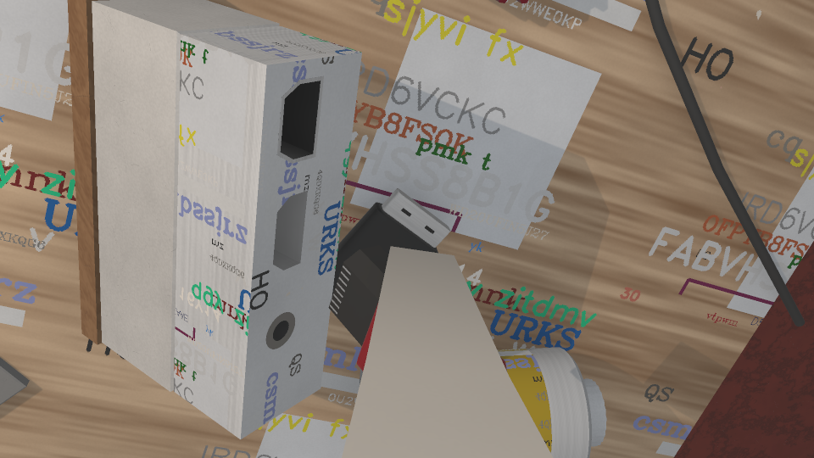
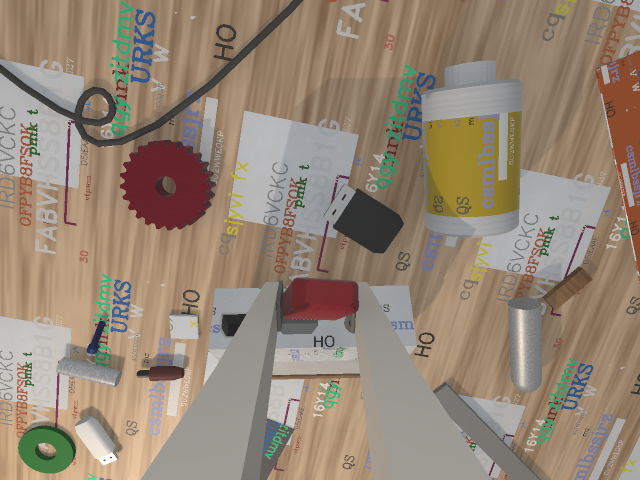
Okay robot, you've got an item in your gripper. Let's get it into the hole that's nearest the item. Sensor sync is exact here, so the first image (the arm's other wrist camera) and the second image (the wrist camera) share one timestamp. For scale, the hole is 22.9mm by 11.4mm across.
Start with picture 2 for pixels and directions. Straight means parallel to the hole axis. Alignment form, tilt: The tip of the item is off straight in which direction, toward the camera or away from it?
The tip is off straight by 14° away from the camera.
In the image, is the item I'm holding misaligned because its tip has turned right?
No
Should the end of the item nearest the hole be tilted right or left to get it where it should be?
right
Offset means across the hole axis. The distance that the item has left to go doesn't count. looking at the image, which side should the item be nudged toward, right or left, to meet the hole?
left
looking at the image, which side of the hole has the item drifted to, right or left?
right
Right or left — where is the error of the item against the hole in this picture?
Right
